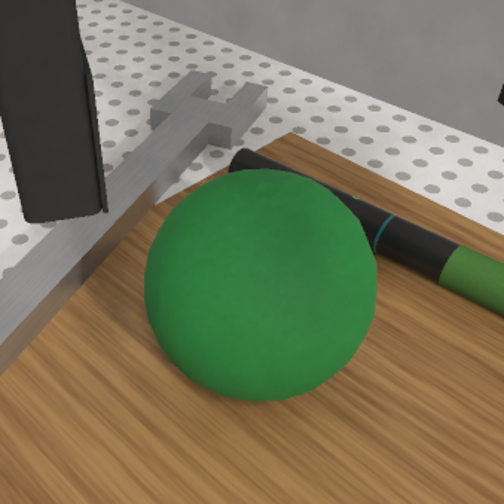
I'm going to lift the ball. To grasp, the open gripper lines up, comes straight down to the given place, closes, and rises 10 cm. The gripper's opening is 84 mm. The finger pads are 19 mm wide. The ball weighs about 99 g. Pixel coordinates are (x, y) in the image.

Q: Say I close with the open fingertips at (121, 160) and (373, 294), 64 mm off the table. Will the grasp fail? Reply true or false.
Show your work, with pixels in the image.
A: Way in: clear.
The fingers overlap it by 4 mm from their tips.
They meet a corner or a slope.
That's too steep for friction to hold.
Answer: true
